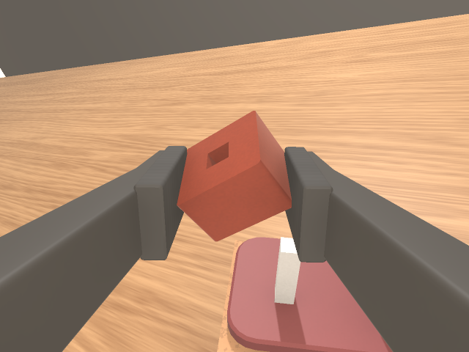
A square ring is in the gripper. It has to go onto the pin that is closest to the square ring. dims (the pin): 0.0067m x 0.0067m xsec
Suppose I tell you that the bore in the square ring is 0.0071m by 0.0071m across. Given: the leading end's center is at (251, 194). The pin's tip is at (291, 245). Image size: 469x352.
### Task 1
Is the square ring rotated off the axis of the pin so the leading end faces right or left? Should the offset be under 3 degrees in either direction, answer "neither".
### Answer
right
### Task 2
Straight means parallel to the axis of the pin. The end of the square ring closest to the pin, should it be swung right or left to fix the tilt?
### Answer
It should be swung left.
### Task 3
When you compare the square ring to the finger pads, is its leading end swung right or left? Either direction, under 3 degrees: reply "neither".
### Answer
right
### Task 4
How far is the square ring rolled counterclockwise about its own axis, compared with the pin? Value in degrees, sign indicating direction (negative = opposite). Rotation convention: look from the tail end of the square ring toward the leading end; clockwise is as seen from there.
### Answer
6
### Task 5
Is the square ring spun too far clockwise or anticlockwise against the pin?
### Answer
anticlockwise
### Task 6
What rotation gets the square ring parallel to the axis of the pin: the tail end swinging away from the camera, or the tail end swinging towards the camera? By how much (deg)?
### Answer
10 degrees away
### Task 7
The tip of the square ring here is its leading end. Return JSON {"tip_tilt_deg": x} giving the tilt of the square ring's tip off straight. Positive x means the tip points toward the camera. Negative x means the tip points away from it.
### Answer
{"tip_tilt_deg": -10}
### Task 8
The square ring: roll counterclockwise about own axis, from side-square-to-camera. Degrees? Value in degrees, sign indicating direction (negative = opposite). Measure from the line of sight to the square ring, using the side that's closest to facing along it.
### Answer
-24
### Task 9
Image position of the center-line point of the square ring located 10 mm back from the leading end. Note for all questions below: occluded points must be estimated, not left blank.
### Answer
(232, 172)
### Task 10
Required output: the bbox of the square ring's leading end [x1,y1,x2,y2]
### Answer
[214, 150, 295, 243]
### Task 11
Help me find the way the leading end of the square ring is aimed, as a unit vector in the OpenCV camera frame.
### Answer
[0.56, 0.65, 0.52]
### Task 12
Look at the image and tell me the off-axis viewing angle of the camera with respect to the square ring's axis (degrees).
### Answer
55
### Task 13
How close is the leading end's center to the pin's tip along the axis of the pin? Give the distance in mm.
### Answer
19.1 mm
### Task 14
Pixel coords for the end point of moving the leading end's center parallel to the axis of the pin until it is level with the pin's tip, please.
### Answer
(248, 241)
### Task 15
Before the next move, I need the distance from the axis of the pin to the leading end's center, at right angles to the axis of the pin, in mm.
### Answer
13.5
